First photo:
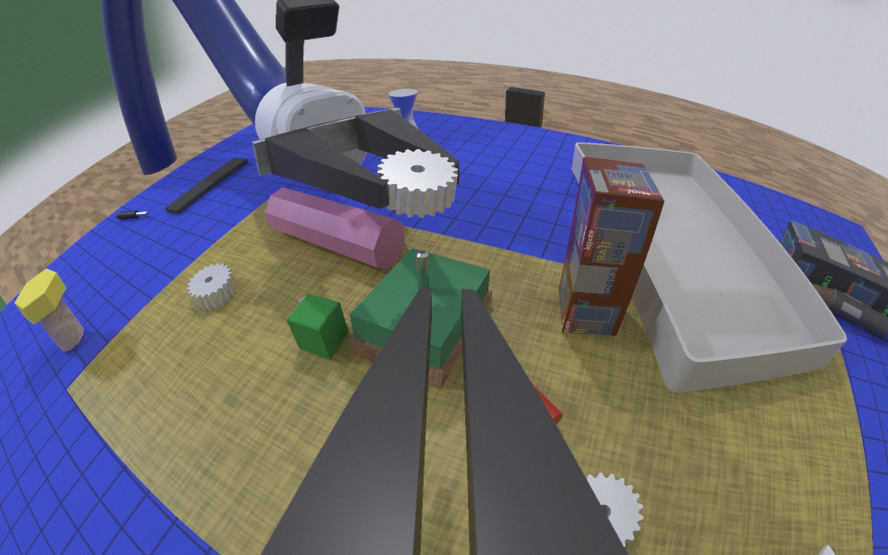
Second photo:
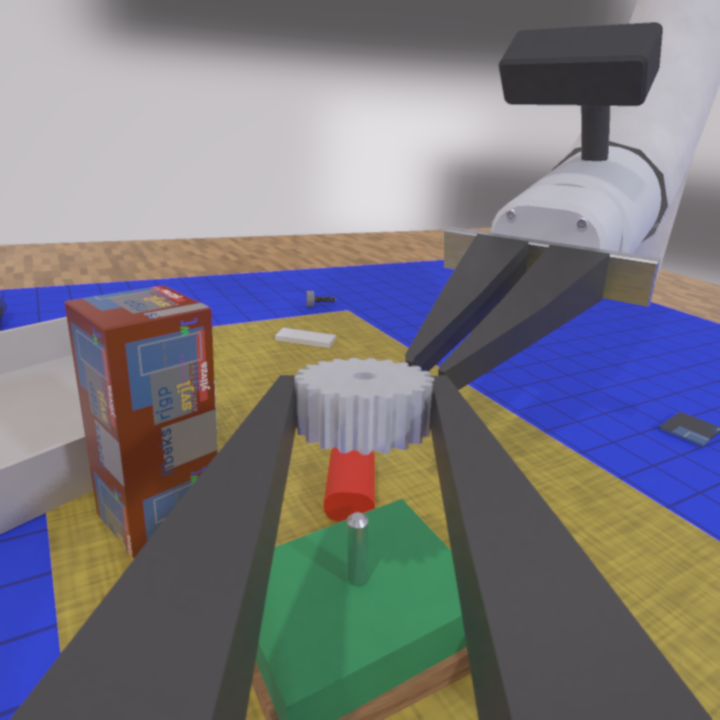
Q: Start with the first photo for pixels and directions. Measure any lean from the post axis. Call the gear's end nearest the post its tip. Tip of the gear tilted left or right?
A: Left
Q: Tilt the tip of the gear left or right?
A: Right
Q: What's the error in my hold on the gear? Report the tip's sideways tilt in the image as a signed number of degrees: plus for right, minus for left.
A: -5°
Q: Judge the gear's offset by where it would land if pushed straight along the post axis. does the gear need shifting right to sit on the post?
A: yes
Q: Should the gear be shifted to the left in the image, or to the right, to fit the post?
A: It should be shifted to the right.
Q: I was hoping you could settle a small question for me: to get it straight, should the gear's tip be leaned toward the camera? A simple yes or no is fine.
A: Yes
